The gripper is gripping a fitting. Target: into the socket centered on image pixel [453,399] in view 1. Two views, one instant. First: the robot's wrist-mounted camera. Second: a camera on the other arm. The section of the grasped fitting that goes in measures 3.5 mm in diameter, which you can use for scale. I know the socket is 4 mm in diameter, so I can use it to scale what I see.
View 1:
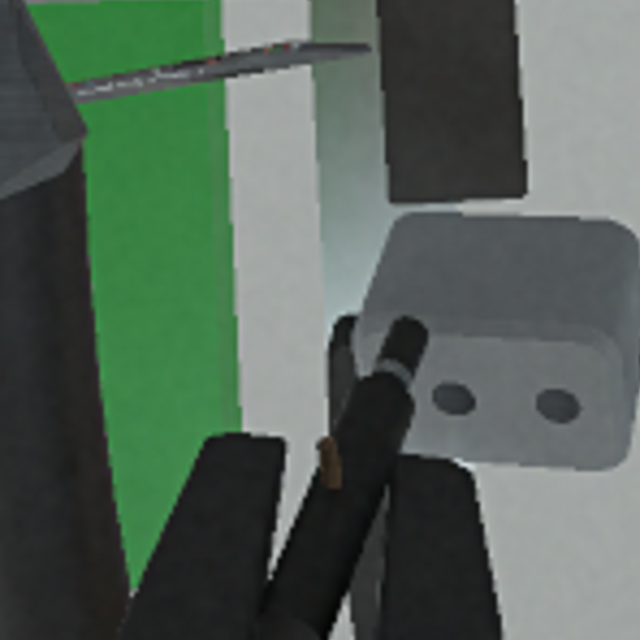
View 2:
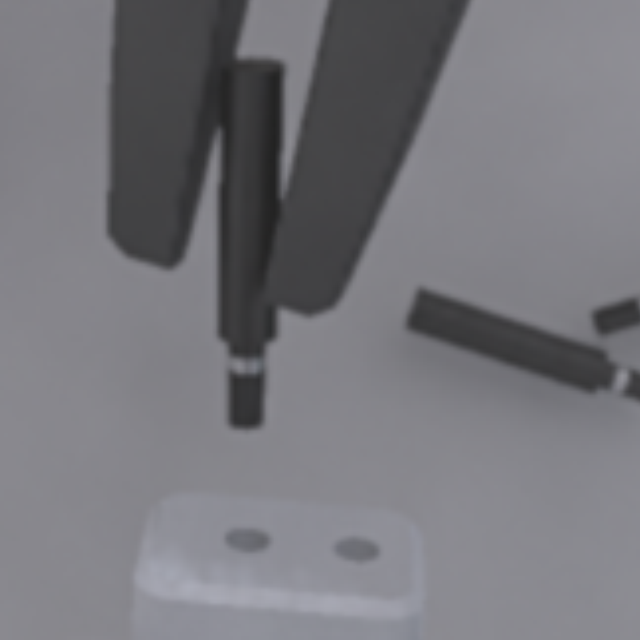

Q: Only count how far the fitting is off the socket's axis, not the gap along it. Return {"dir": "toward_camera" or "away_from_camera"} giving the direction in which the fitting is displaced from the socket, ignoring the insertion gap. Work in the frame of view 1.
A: {"dir": "toward_camera"}

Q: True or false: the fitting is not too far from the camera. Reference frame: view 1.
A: True

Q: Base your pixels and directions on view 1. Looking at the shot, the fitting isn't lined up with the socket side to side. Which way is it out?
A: Left

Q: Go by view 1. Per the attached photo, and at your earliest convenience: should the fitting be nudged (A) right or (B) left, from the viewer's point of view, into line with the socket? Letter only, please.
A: A

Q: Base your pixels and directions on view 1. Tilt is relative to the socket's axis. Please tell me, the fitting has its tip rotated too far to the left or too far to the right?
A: Too far to the right.
